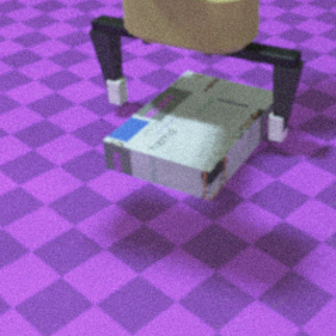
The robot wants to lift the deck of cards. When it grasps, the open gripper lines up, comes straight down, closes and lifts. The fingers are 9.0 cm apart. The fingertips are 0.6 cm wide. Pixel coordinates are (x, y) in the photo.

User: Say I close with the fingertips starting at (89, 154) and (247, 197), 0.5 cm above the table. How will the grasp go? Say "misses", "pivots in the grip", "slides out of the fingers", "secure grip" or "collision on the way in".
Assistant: secure grip
